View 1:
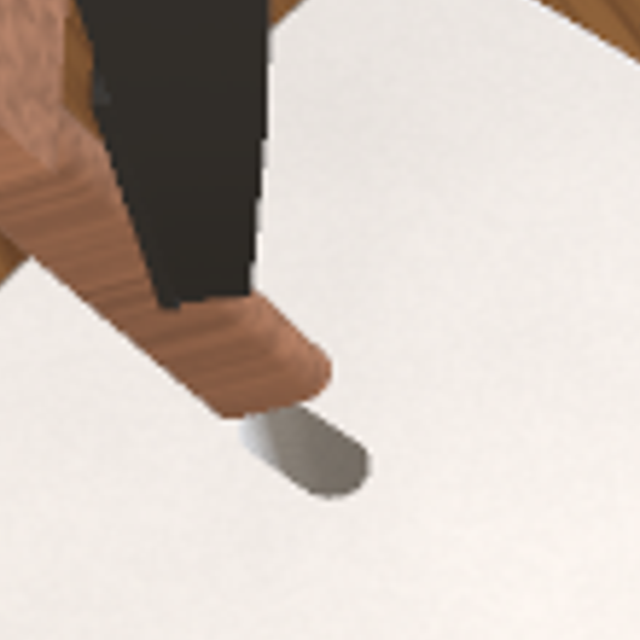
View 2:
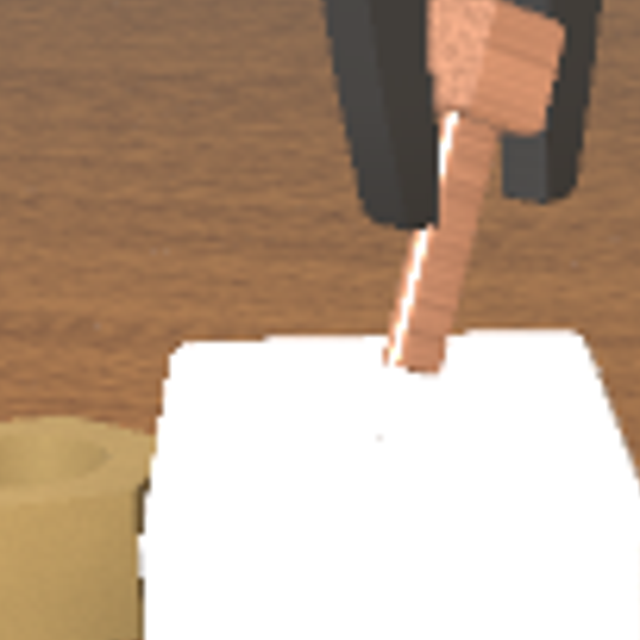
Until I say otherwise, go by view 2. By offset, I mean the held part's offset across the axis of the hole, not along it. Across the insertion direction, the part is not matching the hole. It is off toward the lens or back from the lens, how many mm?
Back from the lens, 0.8 mm.
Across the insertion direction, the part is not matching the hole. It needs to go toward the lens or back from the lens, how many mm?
Toward the lens, 0.8 mm.
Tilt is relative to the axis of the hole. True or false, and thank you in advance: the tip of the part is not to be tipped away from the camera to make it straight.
False
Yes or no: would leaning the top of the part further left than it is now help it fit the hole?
yes
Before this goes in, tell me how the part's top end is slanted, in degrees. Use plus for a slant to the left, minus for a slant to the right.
-15°
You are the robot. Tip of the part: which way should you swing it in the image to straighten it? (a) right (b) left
a
